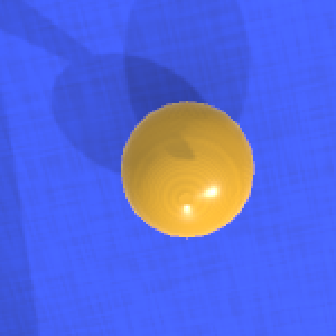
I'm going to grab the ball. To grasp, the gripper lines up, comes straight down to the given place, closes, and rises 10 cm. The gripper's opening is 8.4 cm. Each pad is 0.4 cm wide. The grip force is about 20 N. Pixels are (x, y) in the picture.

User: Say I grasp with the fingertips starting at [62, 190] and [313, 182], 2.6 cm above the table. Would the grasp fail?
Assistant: No.
